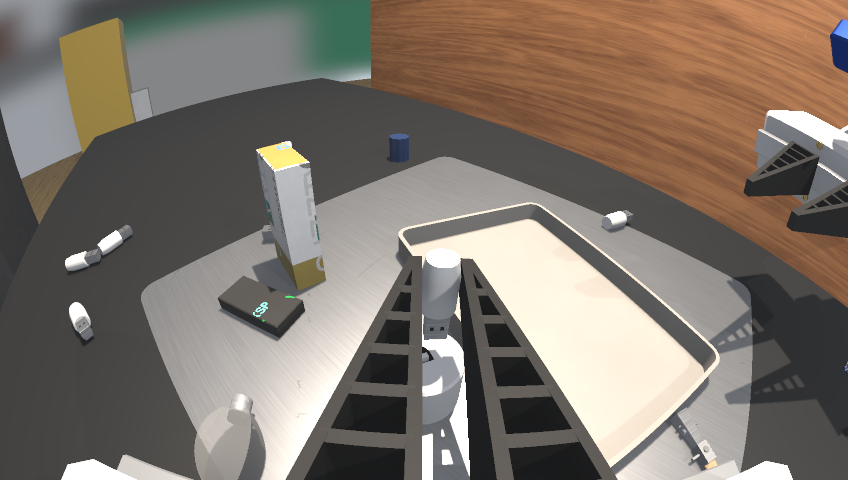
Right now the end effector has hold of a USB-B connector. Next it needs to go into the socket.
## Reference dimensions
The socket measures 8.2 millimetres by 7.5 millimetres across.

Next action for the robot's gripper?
Roll the USB-B connector 17 degrees counterclockwise, as seen from its tail end. Shift the USB-B connector 4.4 mm left and 2.2 mm closer to the camera. Then guide it straight in.
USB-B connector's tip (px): (434, 332)
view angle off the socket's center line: 38 degrees
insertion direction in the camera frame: [-0.02, 0.82, 0.58]
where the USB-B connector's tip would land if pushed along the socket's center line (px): (432, 351)
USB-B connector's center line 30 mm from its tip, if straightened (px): (439, 265)
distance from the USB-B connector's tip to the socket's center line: 4.9 mm
